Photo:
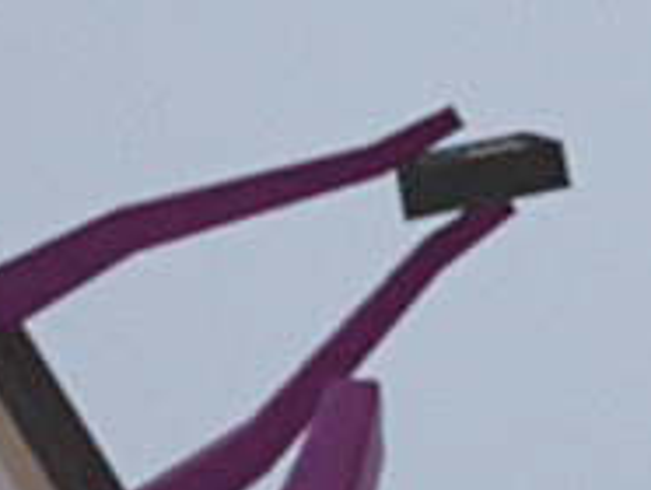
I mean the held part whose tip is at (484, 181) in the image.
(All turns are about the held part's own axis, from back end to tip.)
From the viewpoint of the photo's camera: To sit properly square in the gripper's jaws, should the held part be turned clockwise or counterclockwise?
counterclockwise
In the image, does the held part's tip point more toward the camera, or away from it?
toward
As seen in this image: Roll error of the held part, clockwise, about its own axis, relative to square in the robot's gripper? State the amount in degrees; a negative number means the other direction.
21
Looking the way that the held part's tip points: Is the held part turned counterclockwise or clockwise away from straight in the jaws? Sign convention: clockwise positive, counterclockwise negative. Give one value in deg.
-21
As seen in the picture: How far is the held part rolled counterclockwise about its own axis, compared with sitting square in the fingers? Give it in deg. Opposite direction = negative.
-21
